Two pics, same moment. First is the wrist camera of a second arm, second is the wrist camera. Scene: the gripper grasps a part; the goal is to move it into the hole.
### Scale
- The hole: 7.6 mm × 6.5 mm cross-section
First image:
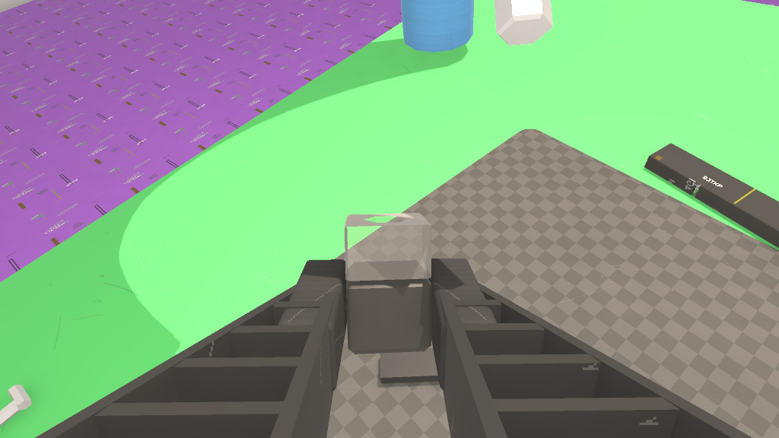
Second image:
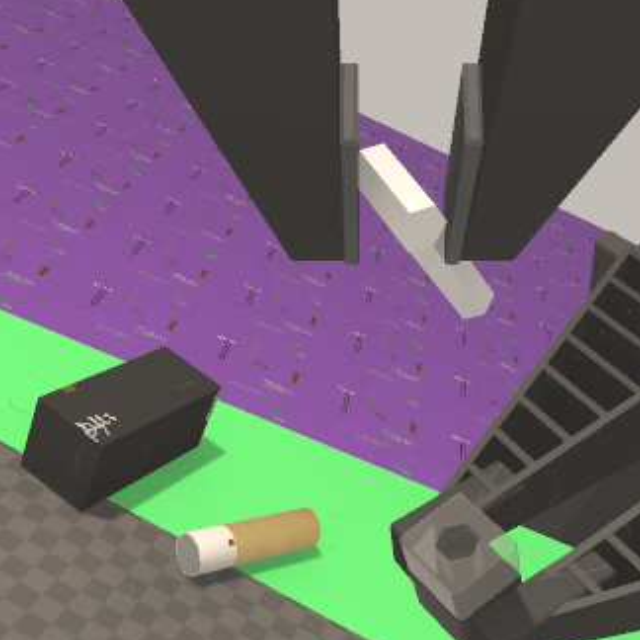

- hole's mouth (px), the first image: (386, 219)
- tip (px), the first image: (524, 32)
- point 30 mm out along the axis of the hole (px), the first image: (383, 51)
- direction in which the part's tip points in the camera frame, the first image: [0.01, 0.98, -0.19]
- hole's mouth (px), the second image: (457, 540)
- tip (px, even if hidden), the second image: (474, 301)
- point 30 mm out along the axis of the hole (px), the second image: (433, 432)
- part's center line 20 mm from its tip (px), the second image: (422, 232)
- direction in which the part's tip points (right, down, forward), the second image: [0.47, 0.36, 0.80]
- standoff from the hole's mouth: 27.9 mm
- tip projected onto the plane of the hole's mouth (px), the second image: (489, 410)
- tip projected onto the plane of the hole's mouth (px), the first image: (517, 242)

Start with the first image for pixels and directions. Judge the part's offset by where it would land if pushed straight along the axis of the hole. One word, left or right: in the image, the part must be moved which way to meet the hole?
left

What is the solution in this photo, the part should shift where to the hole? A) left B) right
A

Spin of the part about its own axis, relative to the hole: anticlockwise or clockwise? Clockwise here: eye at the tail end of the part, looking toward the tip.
clockwise

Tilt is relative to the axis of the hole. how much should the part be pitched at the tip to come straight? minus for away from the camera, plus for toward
-21°

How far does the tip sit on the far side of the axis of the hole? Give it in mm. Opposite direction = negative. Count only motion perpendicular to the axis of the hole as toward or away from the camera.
-18.9

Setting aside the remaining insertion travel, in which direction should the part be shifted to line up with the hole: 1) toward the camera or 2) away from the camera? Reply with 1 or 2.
2

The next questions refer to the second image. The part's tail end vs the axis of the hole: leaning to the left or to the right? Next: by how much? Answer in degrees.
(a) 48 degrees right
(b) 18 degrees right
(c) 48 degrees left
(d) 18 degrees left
d
